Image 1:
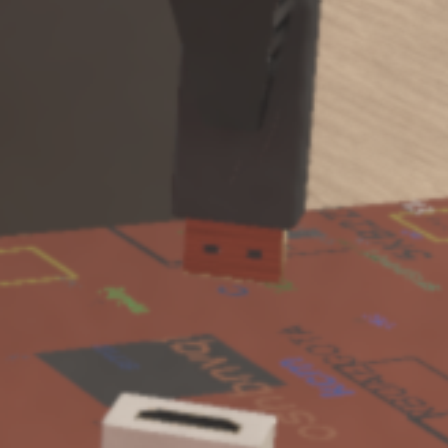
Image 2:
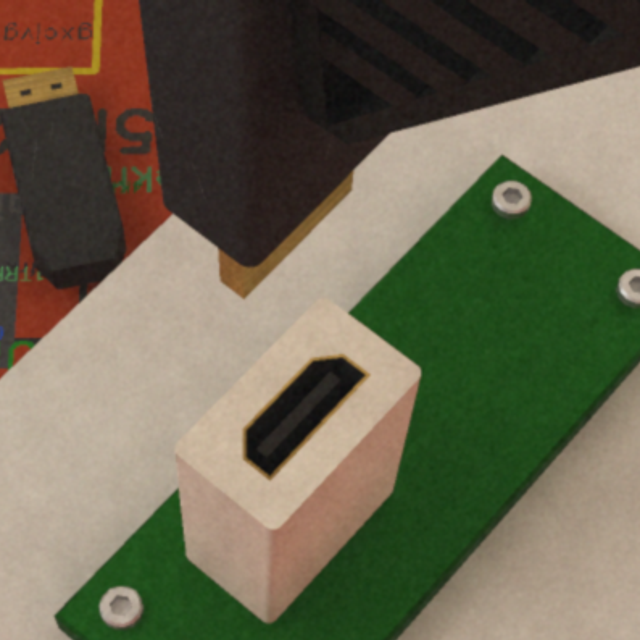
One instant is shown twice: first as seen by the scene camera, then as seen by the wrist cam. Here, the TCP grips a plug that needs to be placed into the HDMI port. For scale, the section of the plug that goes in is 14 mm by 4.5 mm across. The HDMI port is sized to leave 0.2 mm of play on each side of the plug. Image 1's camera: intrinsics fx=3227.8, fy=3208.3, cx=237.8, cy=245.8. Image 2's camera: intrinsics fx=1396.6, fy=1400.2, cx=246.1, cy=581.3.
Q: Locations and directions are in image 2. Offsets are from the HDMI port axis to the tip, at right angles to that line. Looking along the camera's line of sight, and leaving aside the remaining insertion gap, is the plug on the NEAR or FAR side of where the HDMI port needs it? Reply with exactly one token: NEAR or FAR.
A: FAR

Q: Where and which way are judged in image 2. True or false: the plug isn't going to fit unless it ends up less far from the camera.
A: True

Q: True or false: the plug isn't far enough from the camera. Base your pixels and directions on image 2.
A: False

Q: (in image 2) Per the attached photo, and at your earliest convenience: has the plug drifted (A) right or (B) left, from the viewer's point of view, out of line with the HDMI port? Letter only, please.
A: B

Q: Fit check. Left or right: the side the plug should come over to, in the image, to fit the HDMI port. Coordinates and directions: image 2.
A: Right
